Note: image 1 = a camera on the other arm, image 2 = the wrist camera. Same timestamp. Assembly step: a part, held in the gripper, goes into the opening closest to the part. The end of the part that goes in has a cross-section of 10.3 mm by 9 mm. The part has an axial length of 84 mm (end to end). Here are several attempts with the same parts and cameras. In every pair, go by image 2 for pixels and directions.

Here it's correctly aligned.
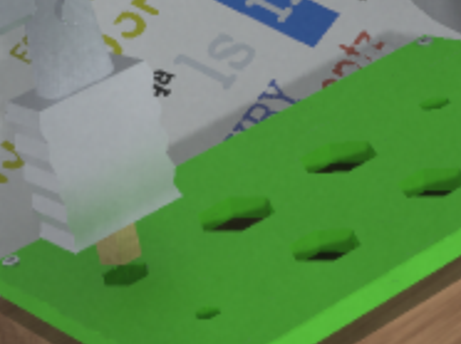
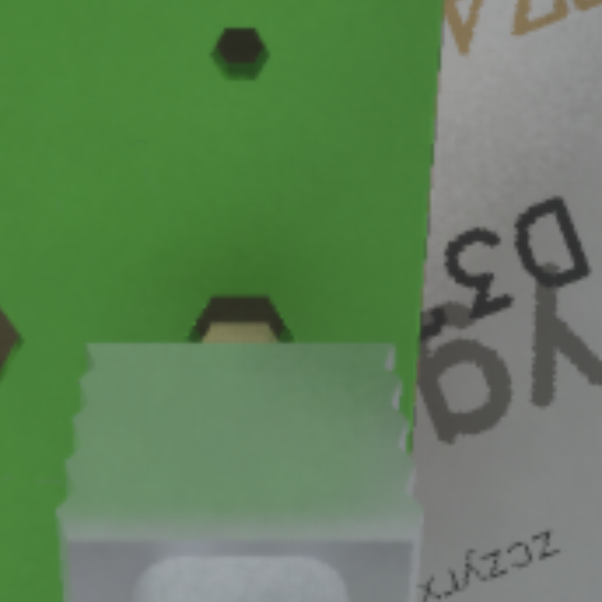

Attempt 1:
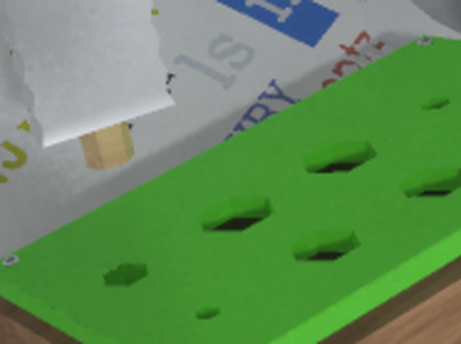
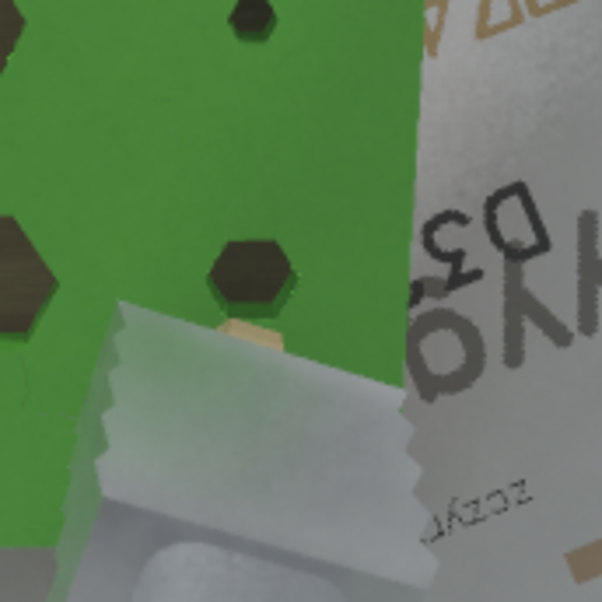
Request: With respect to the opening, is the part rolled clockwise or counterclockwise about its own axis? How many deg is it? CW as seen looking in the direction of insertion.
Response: 19° clockwise
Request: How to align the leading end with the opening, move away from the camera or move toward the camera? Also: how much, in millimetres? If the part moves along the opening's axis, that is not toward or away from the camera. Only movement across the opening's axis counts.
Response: 2 mm away
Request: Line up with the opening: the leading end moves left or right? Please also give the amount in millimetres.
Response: 2 mm right
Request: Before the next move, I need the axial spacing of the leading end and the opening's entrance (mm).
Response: 27

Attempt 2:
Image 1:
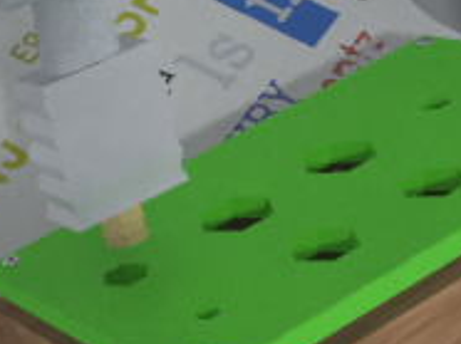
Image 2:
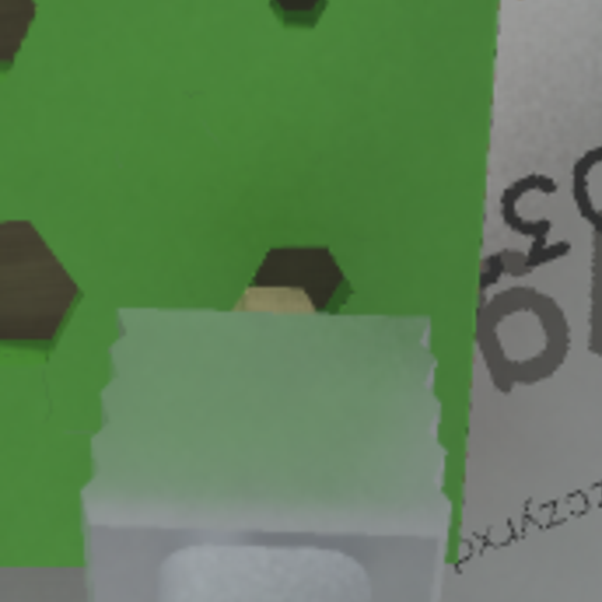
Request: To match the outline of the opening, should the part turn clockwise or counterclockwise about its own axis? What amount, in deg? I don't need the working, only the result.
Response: 2° counterclockwise
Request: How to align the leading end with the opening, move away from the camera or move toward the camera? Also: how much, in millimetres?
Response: 0 mm
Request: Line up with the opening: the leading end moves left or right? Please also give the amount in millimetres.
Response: 2 mm right
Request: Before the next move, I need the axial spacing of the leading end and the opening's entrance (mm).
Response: 8

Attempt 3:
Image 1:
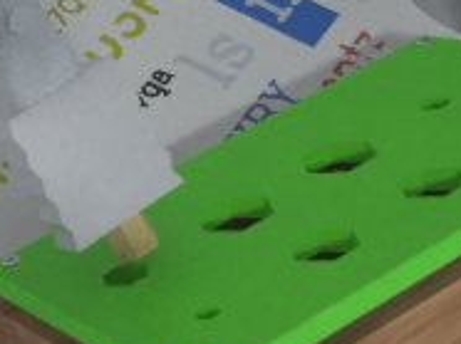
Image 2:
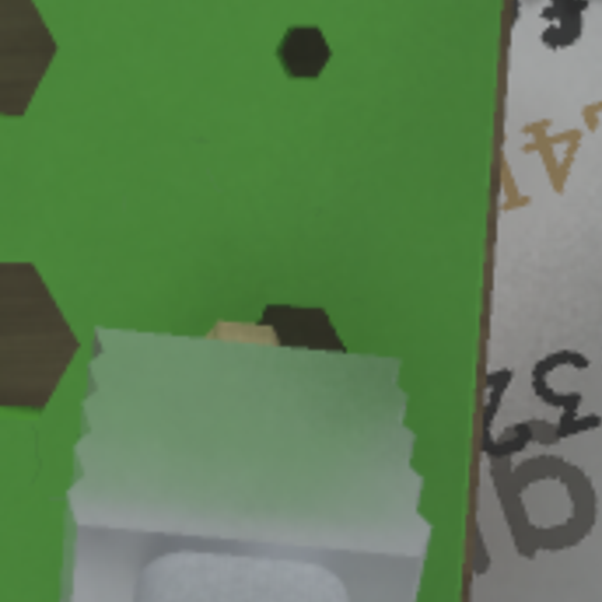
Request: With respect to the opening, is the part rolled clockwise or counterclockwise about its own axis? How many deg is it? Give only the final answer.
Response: 6° clockwise
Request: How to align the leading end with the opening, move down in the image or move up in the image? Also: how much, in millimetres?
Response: 0 mm
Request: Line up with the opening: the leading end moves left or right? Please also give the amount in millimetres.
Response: 5 mm right
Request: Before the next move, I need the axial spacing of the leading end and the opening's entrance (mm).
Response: 3

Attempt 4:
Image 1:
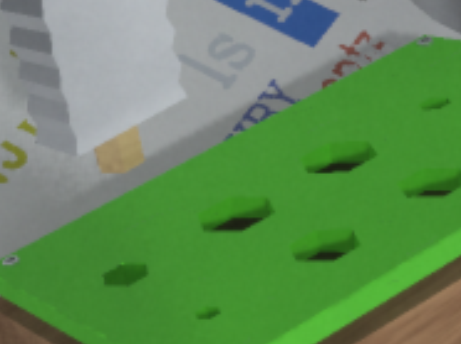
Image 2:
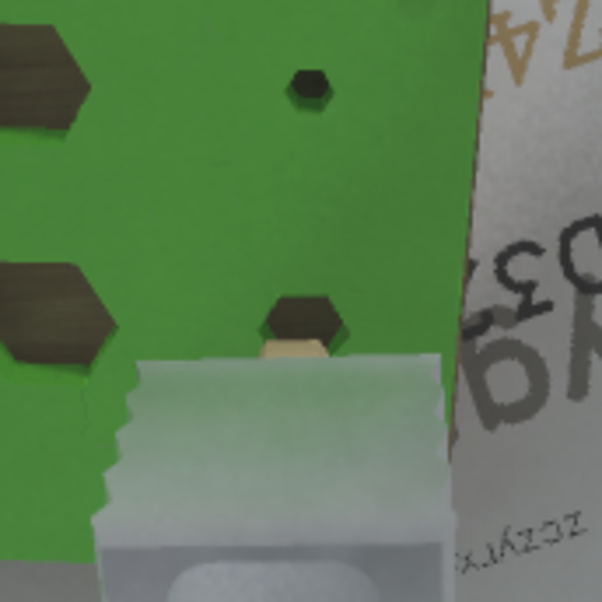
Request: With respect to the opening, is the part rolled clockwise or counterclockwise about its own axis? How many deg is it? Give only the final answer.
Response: 3° counterclockwise
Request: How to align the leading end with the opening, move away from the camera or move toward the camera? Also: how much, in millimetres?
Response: 10 mm away
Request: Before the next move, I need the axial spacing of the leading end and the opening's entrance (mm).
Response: 29
